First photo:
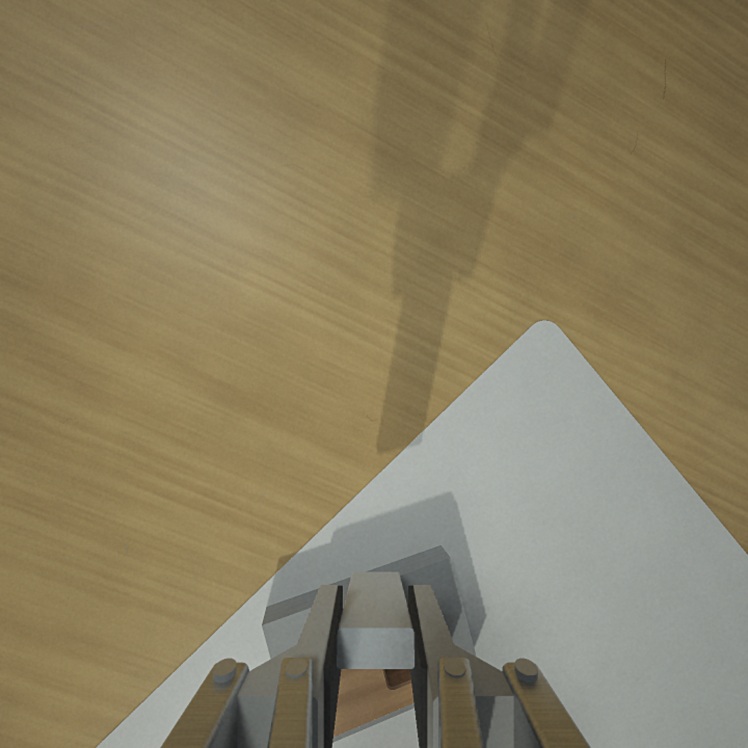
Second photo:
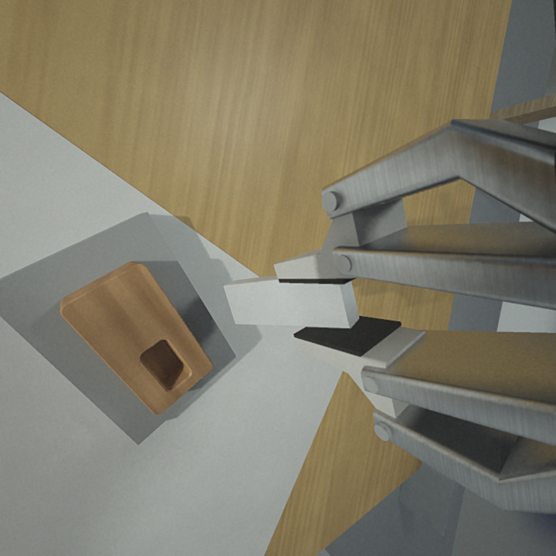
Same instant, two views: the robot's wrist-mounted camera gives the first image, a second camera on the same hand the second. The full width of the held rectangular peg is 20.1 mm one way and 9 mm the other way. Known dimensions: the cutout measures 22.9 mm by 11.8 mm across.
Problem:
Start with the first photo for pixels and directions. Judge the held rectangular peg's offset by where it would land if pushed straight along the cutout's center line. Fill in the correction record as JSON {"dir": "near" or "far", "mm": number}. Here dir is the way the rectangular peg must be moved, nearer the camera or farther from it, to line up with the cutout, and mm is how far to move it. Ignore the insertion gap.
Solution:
{"dir": "far", "mm": 40.6}

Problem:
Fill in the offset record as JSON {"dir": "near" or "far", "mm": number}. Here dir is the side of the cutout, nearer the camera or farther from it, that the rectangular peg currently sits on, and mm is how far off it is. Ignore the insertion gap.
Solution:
{"dir": "near", "mm": 40.6}

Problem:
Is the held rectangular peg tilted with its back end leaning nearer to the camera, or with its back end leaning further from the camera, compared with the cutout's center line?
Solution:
Nearer

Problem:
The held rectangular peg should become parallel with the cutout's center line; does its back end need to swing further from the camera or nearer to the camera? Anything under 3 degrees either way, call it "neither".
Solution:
Further

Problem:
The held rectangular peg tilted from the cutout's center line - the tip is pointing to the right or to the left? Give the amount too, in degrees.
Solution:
Right, 4 degrees

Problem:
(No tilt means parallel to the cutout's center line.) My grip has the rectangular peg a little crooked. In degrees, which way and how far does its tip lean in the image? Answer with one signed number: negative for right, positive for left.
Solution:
-4°

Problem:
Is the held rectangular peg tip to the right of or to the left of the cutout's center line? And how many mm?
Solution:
Left, 4.2 mm

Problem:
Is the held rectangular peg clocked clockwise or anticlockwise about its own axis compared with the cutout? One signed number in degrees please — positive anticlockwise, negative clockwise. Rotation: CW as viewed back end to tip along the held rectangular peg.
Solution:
-16
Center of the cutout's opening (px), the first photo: (411, 666)
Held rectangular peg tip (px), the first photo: (375, 583)
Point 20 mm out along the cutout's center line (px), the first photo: (425, 707)
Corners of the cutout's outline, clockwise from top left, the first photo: (382, 663), (432, 643), (439, 669), (389, 689)
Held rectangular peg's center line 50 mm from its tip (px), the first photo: (375, 633)
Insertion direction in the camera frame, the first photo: [-0.15, 0.03, 0.99]
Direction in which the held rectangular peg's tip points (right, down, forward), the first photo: [0.00, 0.28, 0.96]
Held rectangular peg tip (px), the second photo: (236, 302)
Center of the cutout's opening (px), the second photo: (167, 366)
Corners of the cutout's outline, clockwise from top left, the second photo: (139, 357), (165, 338), (192, 373), (169, 393)
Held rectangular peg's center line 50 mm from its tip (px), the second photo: (325, 297)
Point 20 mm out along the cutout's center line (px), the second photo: (183, 386)
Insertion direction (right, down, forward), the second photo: [-0.63, -0.14, 0.77]
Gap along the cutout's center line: 2.7 mm
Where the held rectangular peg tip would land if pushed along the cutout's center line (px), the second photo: (233, 300)
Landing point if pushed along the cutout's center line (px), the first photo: (374, 580)

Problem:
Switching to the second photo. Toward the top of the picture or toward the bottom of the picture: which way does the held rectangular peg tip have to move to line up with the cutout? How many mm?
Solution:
Down, 23.7 mm

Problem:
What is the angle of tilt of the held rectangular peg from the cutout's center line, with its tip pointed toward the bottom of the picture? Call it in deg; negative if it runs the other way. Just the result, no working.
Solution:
11

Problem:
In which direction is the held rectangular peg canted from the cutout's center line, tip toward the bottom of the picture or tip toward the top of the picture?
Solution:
Down
